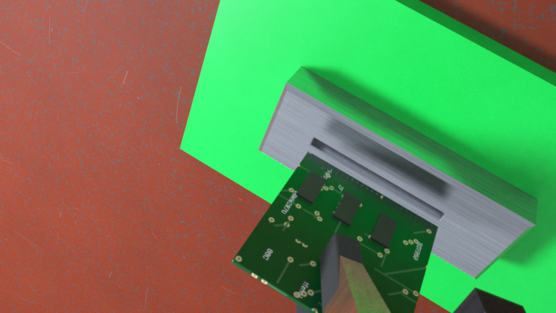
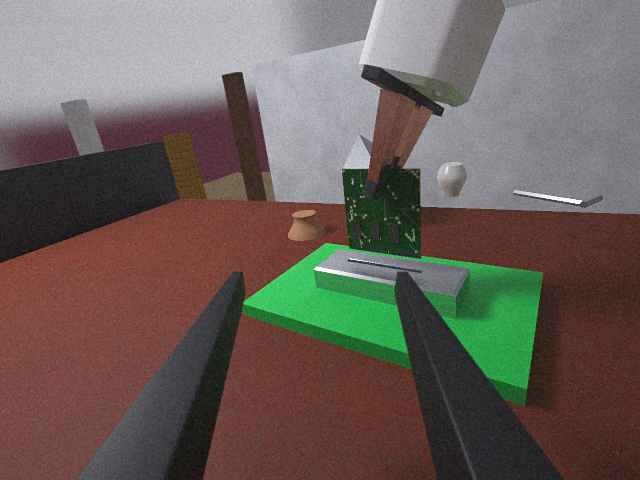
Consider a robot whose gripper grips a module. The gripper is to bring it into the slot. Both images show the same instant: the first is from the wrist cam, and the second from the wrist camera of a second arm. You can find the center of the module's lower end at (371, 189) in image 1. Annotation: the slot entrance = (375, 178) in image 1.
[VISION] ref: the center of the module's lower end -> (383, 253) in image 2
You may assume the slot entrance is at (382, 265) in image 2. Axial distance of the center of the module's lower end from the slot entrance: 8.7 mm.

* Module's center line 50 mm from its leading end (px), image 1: (324, 289)
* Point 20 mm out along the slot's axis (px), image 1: (360, 211)
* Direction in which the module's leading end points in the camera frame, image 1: [0.41, -0.53, 0.74]
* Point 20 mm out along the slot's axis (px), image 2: (381, 239)
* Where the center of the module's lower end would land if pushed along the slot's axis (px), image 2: (383, 264)
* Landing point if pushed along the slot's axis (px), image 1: (377, 176)

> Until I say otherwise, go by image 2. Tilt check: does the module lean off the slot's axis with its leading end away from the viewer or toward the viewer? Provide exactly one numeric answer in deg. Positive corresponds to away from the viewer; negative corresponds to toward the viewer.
0

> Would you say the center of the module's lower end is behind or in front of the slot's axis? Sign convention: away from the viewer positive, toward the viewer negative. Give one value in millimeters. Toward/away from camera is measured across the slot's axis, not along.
1.5

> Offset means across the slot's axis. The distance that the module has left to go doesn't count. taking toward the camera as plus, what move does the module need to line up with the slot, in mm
+1.5 mm

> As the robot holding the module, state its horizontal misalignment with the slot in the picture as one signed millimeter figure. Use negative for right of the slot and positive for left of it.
-0.7 mm

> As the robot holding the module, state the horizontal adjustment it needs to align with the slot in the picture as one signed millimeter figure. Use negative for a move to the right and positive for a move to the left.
+0.7 mm

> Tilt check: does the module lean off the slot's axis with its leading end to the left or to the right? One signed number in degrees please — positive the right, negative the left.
0
